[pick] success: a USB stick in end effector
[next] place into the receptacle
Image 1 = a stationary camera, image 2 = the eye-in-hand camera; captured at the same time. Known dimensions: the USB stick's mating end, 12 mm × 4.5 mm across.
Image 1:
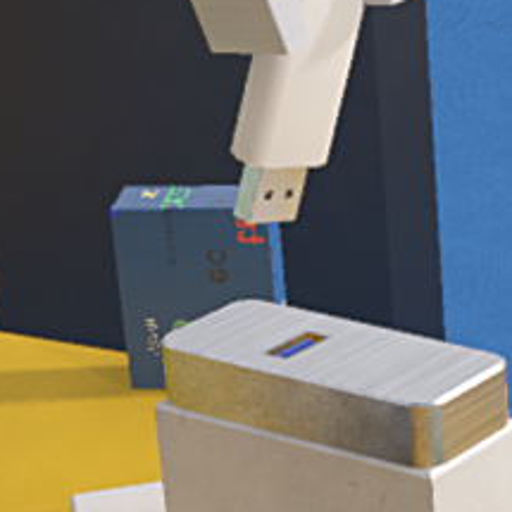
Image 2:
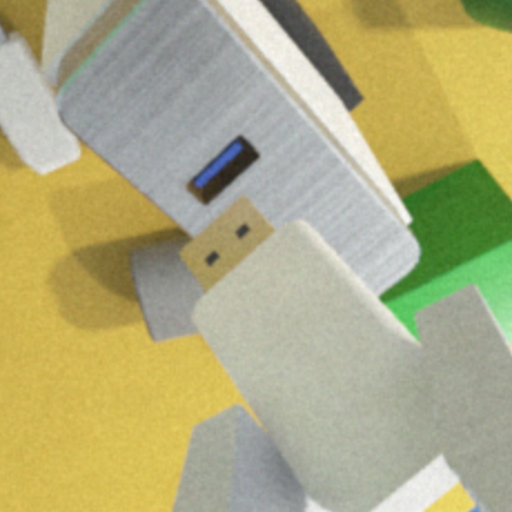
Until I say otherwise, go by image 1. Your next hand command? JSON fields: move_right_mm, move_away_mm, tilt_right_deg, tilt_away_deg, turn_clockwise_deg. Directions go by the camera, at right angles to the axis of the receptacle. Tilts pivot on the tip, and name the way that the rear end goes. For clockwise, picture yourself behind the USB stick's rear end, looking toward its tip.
{"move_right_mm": 4.0, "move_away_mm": -3.1, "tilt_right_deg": -17, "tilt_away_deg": 1, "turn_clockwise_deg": -7}
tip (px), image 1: (264, 217)
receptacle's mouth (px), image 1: (296, 345)
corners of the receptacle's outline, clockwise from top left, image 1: (264, 353), (307, 332), (328, 336), (286, 358)
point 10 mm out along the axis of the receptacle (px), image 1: (292, 296)
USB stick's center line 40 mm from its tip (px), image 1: (311, 18)
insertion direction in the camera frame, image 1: [-0.01, 0.91, 0.41]
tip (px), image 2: (218, 232)
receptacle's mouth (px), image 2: (222, 171)
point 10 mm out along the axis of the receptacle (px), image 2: (230, 200)
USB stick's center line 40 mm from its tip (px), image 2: (371, 426)
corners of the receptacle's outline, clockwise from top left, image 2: (183, 186), (240, 132), (262, 155), (205, 207)
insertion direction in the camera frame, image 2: [-0.19, -0.68, 0.71]
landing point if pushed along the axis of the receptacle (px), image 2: (199, 151)
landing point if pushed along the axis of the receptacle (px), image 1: (275, 340)
